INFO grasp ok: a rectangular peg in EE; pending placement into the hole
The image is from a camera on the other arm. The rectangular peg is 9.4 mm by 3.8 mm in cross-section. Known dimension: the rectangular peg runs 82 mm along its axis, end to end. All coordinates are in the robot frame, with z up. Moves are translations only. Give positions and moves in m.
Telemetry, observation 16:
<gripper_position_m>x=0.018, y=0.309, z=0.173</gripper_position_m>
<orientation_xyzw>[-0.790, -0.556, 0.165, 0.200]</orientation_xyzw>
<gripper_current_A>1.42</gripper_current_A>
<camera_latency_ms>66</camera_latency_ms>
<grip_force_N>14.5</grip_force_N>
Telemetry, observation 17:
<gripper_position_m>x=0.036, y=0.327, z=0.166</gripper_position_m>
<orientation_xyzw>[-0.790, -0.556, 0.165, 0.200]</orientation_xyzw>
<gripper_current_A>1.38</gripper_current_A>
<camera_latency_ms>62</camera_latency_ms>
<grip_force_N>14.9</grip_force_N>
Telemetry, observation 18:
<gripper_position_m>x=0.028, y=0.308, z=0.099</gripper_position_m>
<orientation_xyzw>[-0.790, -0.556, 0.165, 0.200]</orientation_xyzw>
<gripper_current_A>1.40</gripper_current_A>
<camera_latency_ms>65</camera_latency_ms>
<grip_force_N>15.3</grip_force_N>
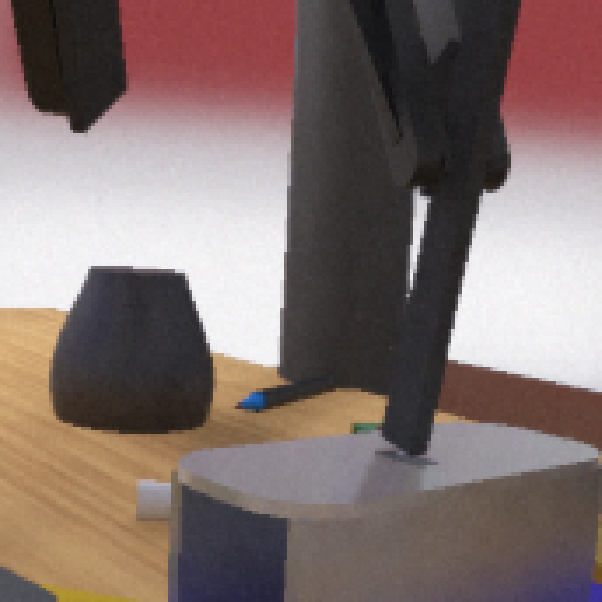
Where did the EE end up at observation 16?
x=0.018, y=0.309, z=0.173
